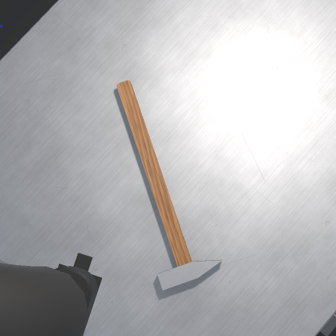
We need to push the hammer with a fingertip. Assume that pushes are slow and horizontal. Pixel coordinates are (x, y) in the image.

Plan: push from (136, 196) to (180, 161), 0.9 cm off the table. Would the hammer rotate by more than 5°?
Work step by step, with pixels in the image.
In the image, it goes mostly right.
The center of mass is at (179, 255).
The push's line passes above the center of mass.
Pushing right, above the center of mass, turns it clockwise.
Answer: Yes
